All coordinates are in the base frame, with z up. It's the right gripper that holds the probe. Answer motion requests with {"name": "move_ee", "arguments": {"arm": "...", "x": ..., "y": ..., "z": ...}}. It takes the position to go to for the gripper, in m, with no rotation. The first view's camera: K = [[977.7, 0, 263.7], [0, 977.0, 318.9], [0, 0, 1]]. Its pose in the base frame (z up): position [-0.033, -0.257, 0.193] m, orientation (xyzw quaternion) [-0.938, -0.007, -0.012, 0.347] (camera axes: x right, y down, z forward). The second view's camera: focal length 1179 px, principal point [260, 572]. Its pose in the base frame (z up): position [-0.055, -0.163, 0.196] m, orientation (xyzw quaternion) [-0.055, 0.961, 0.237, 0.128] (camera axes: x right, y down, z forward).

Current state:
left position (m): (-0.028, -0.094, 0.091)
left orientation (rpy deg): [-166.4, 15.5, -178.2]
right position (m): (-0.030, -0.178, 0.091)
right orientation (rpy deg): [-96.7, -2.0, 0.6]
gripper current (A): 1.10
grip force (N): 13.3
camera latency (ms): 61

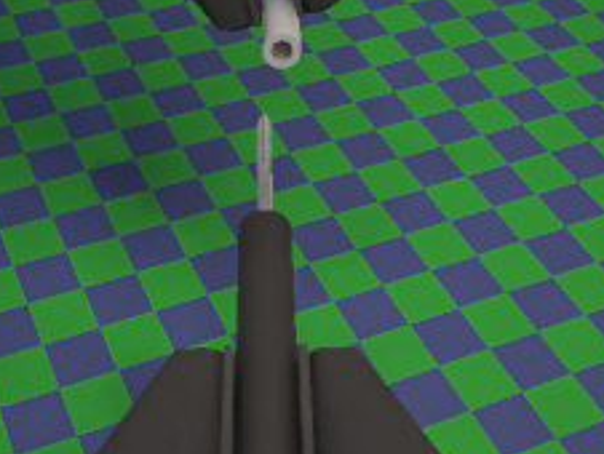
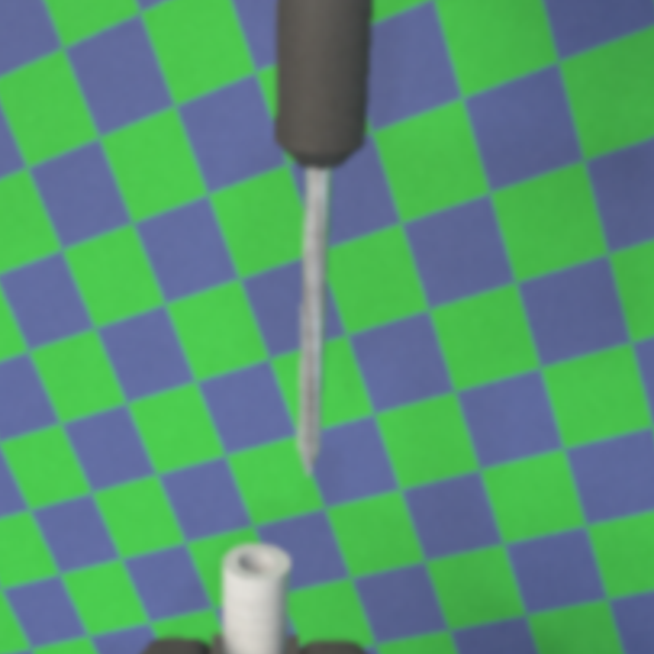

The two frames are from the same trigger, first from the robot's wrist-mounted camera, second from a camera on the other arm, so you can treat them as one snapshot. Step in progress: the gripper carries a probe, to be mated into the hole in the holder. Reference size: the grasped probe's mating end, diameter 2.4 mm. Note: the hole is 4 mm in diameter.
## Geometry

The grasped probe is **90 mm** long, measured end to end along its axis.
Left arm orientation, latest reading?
[-166.4, 15.5, -178.2]

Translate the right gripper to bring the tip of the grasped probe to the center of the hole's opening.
{"name": "move_ee", "arguments": {"arm": "right", "x": -0.027, "y": -0.171, "z": 0.100}}
